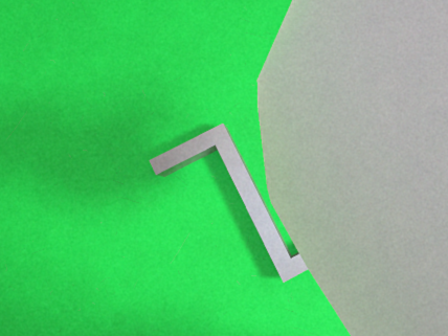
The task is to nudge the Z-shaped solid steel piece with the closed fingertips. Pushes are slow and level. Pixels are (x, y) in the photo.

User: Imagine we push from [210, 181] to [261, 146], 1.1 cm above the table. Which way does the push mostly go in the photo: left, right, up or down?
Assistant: right

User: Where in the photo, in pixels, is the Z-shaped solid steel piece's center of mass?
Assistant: [253, 200]

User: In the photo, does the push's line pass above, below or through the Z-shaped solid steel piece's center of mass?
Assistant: Above it

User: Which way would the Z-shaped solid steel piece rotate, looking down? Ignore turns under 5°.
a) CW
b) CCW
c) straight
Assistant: a
